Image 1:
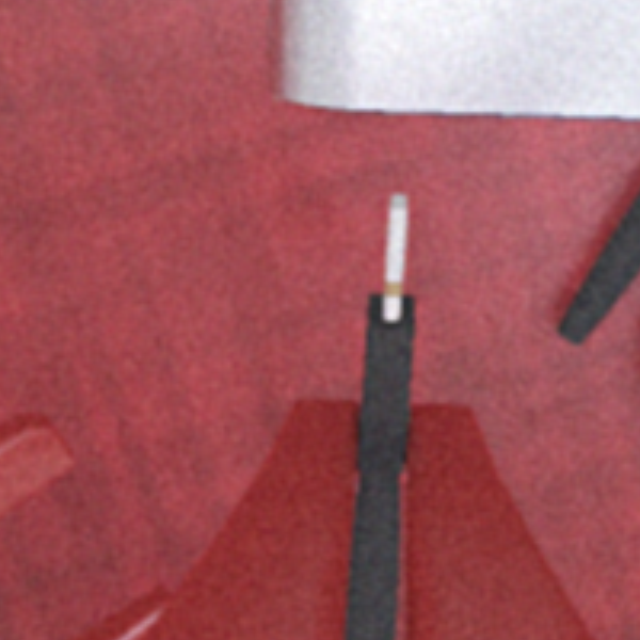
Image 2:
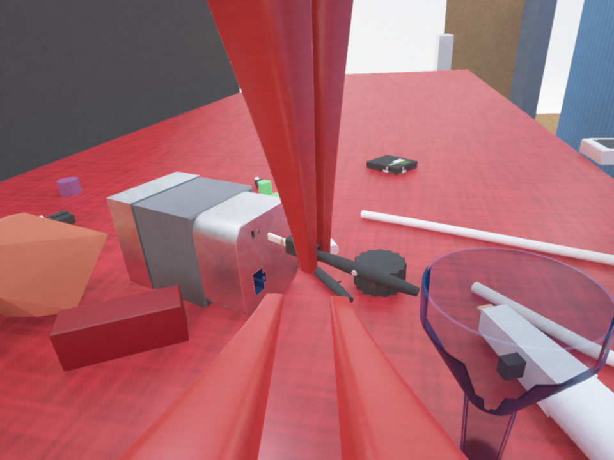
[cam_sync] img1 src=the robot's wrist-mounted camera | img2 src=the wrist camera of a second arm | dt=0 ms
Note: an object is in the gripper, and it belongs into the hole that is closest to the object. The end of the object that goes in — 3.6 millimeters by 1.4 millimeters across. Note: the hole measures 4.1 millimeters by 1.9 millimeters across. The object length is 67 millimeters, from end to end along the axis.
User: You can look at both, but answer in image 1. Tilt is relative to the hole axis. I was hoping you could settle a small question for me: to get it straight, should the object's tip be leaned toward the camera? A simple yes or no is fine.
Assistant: No

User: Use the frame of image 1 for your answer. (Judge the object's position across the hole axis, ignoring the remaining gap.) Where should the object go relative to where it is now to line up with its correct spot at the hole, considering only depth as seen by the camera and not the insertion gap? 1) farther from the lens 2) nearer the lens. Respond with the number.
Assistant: 1

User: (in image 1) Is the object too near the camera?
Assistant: Yes
